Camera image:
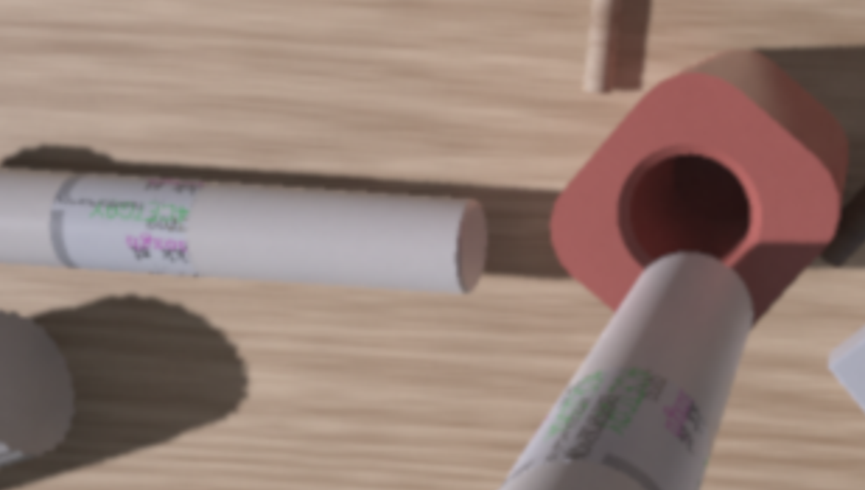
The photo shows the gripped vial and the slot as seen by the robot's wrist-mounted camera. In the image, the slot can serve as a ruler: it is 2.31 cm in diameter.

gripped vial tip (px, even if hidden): (691, 311)
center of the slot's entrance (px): (689, 215)
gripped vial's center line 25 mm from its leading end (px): (670, 356)
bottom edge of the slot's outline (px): (690, 275)
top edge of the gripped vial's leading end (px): (689, 257)
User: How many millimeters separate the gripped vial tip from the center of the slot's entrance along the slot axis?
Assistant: Unclear from nearly end-on: about 0 to 16 mm. A side view would help.
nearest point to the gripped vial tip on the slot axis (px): (682, 224)
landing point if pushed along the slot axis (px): (697, 300)
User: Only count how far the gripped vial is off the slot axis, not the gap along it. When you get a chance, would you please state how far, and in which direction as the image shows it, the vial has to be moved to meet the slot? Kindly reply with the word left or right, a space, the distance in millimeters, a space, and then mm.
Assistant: left 1.2 mm
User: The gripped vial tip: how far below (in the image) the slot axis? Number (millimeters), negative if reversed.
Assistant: 16.2
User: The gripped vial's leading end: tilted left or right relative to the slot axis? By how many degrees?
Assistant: right, 0.2°
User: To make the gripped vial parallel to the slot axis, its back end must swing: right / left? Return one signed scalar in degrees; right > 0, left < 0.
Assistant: 0.2
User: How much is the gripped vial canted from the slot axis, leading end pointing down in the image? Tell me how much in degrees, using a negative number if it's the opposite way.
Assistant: -2.7
